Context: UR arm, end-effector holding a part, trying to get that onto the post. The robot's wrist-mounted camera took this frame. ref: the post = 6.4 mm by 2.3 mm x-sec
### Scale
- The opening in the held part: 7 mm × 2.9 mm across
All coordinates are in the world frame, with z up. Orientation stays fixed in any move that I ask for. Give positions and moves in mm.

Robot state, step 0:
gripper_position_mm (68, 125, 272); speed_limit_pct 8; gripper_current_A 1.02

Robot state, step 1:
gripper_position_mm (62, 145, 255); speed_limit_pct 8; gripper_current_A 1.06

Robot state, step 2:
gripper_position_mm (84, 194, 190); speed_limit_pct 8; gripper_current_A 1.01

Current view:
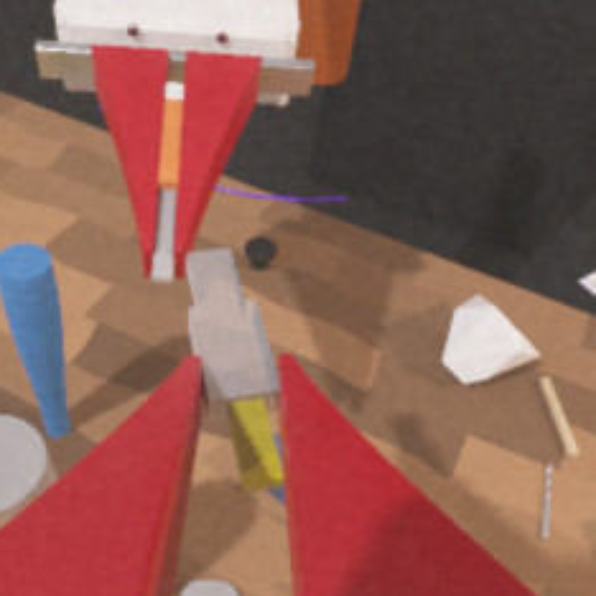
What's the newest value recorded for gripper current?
1.01 A
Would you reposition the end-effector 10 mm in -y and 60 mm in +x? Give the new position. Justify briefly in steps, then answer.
Now at (84, 194, 190)
Move by (60, -10, 0)
x: 84 + 60 = 144
y: 194 - 10 = 184
z: 190 + 0 = 190
Answer: (144, 184, 190)
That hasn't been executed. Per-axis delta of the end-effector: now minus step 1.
(22, 49, -65)
